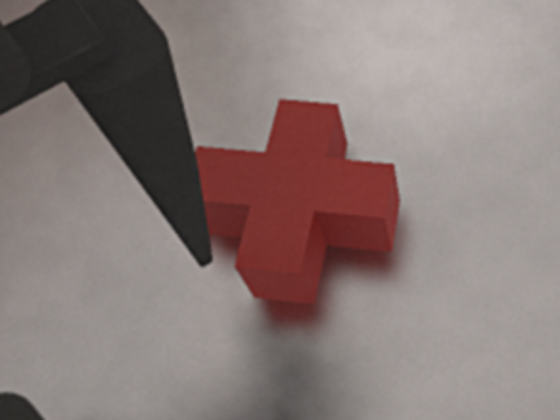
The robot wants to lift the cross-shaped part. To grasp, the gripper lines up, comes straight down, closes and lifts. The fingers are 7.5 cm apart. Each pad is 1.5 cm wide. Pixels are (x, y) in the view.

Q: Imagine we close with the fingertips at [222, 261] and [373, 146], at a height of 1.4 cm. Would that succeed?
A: Yes.
